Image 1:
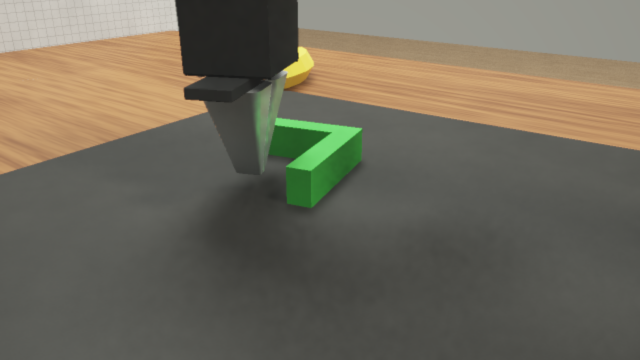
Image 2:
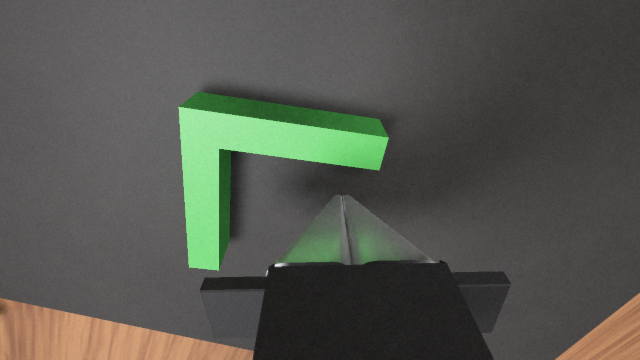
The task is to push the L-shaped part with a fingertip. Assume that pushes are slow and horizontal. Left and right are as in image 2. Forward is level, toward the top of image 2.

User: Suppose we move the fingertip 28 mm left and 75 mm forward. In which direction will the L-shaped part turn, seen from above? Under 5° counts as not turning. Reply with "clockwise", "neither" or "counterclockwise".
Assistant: counterclockwise
